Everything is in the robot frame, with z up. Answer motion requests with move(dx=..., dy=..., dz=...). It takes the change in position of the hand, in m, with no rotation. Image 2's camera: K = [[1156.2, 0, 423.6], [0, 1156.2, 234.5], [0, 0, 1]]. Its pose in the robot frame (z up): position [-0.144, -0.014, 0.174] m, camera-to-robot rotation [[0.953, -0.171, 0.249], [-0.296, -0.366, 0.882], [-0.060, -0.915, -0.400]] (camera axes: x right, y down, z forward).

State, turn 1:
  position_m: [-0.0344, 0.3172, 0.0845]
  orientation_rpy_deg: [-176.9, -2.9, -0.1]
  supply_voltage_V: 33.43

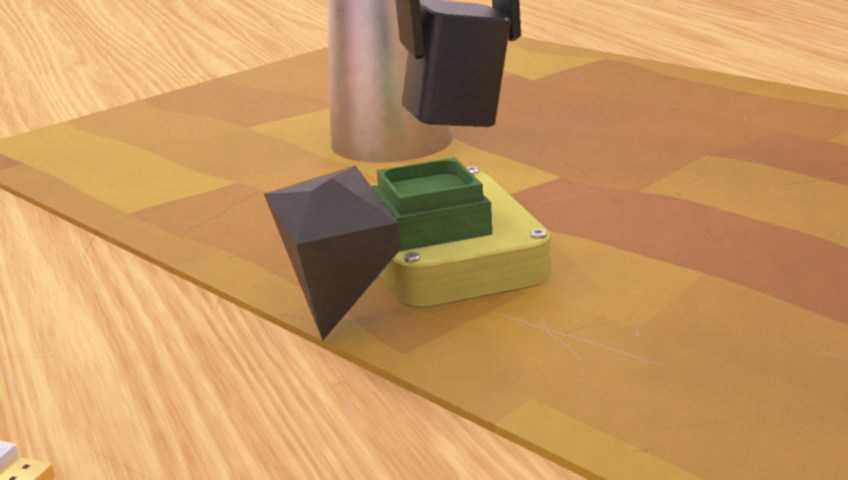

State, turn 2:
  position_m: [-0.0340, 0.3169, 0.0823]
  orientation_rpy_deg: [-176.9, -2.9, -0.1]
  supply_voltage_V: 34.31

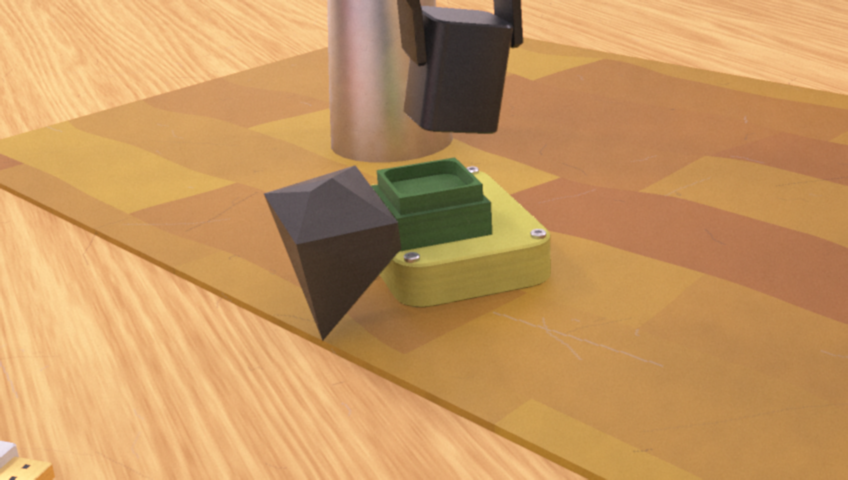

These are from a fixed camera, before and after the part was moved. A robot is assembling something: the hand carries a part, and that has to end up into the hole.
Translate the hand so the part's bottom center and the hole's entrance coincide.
move(dx=-0.0014, dy=0.0227, dz=-0.0259)

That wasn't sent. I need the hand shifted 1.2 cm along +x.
move(dx=0.0120, dy=0.0000, dz=0.0000)

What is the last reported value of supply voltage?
34.31 V
